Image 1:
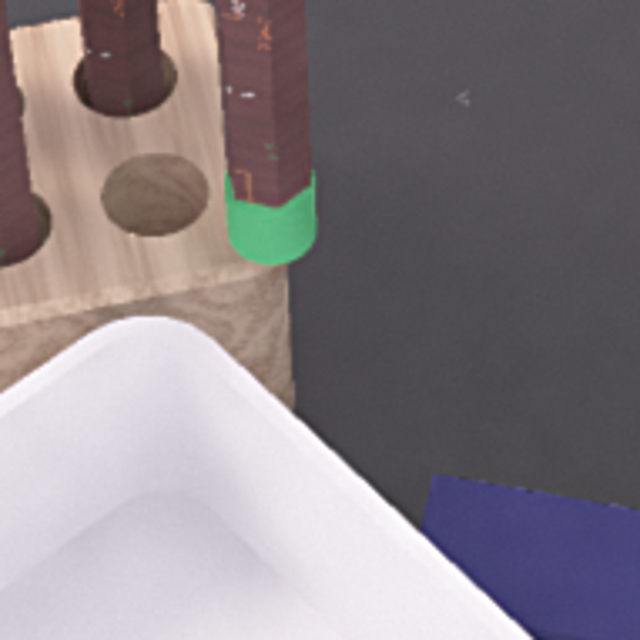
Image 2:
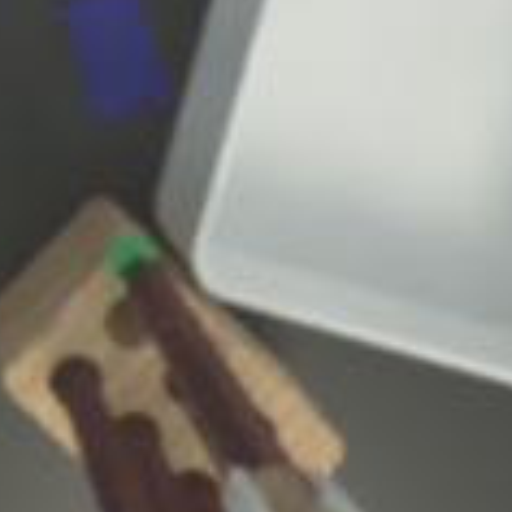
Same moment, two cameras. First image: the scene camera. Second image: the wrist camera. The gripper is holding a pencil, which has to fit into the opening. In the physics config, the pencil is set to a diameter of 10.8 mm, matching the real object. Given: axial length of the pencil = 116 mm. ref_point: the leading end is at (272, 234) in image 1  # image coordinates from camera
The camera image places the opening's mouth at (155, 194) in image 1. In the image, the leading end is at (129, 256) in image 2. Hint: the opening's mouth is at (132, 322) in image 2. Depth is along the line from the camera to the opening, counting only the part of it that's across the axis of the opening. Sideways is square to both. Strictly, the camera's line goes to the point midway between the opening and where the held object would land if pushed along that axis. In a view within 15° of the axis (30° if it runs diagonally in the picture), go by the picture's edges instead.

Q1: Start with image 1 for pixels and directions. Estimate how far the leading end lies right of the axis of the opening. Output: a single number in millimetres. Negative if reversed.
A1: 13.9

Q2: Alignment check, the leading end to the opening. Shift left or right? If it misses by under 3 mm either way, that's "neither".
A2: Left

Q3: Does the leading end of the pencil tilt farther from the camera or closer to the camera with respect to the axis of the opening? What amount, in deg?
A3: 0°

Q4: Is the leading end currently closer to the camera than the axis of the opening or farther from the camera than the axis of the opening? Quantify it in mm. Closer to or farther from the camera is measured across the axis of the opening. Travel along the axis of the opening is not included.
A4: Closer, 9.3 mm

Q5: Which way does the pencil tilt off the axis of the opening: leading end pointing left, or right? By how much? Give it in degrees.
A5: 0°

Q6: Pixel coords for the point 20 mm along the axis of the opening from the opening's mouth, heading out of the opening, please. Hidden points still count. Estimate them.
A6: (145, 89)

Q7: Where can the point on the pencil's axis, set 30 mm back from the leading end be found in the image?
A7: (263, 73)

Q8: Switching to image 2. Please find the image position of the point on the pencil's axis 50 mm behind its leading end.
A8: (190, 355)

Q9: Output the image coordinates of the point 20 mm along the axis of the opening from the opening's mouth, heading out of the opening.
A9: (153, 362)

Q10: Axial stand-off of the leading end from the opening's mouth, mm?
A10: 1.9 mm

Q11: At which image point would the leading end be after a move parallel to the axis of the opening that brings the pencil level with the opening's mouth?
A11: (127, 253)

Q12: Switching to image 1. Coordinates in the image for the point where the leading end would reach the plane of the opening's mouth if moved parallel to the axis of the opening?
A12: (272, 244)
